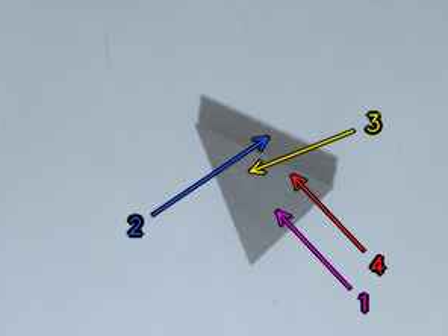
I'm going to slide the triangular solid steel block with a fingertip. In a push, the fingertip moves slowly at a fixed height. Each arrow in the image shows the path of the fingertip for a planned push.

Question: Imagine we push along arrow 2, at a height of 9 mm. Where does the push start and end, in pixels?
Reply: From [153, 214] to [267, 138]

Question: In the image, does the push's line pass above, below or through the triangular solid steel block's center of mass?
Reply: Above it

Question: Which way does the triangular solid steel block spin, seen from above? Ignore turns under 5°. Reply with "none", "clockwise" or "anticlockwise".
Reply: clockwise
